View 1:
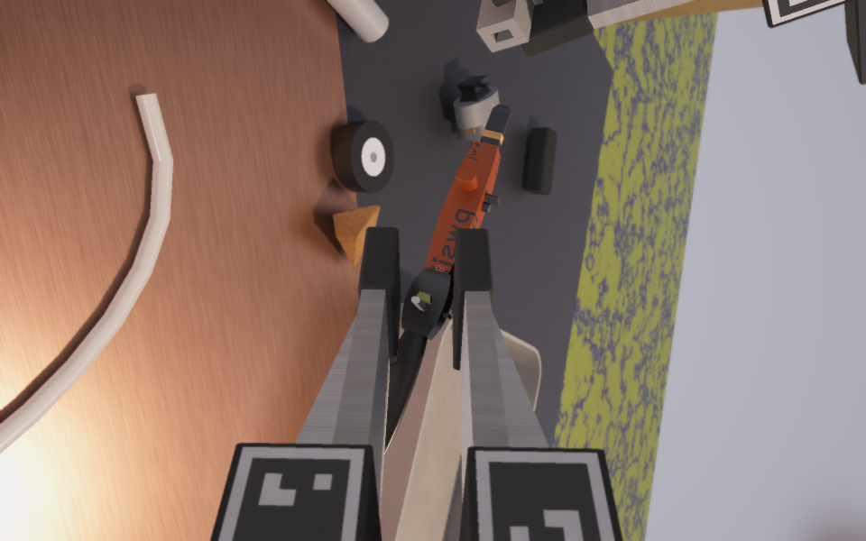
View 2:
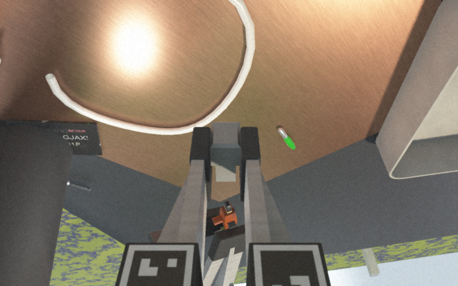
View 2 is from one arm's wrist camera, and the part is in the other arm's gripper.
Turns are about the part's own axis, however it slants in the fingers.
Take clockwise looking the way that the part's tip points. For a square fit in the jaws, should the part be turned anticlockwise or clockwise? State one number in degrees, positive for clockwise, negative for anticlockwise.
13
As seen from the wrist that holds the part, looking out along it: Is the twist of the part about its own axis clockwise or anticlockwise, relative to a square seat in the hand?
Anticlockwise
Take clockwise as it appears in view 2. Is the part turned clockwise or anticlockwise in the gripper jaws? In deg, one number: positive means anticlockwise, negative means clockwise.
-13
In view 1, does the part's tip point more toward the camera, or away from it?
Away
